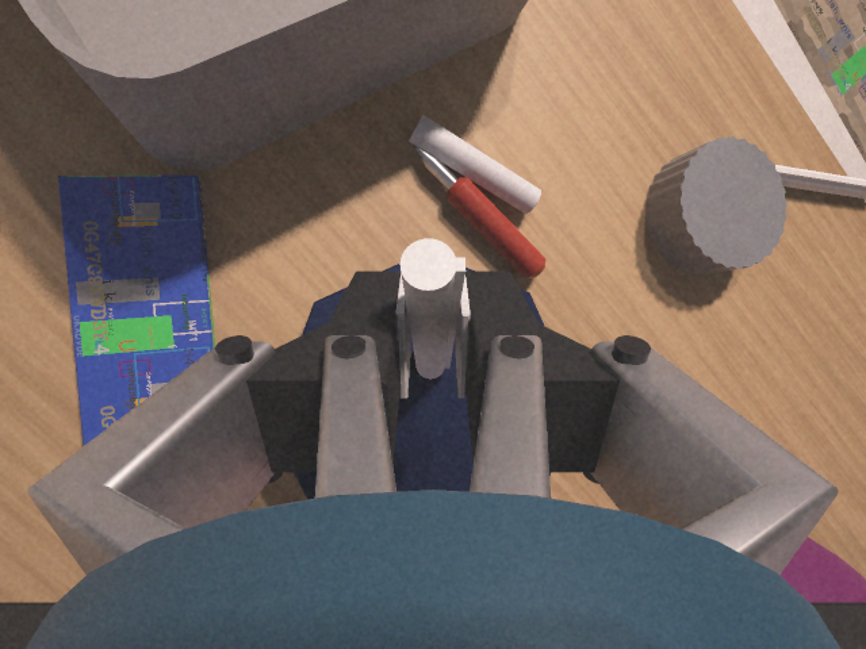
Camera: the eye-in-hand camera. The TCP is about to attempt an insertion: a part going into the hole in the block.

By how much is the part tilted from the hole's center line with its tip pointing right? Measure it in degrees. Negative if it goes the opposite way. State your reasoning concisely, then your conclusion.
Tip at (430, 364)
50 mm back along its center line: (429, 301)
If it were straight, that would be at (505, 384)
The difference has a component of 69.6 px left
At about 5.65 px/mm, that's 69.6 / 5.65 = 12.3 mm
Its rear end leans asin(12.3 / 50) = 14° that way, so its tip points right
=> +14

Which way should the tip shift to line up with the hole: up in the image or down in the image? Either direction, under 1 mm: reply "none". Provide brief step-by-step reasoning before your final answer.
Tip at (430, 364), hole at (426, 362)
Gap along the axis ≈ 2.5 mm
Pushed straight in, it lands at (428, 364)
Its miss has a component of 1.7 px down in the image
Scale that way ≈ 3.66 px/mm
Offset = 1.7 / 3.66 = 0.5 mm
=> none

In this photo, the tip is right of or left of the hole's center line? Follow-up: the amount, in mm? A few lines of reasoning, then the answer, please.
Tip at (430, 364), hole at (426, 362)
Gap along the axis ≈ 2.5 mm
Pushed straight in, it lands at (428, 364)
Its miss has a component of 1.9 px right
Scale that way ≈ 3.55 px/mm
Offset = 1.9 / 3.55 = 0.5 mm
=> right, 0.5 mm

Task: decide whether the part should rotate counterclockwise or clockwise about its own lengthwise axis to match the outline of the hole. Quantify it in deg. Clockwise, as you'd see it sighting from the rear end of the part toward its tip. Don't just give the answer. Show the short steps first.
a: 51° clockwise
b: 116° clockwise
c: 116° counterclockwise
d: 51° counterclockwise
Across its tip, its midline runs from (413, 364) to (447, 364)
Matched to the hole, that would run from (419, 377) to (441, 352)
So it's rolled about 51° clockwise
=> d

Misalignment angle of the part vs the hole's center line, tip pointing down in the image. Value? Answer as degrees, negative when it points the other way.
+16

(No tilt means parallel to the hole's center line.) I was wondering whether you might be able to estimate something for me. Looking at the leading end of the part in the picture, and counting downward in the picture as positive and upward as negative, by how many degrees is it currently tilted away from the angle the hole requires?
+16°

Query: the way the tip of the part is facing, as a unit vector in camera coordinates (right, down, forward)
[0.00, 0.29, 0.96]

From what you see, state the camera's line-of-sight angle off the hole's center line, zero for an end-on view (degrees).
15°
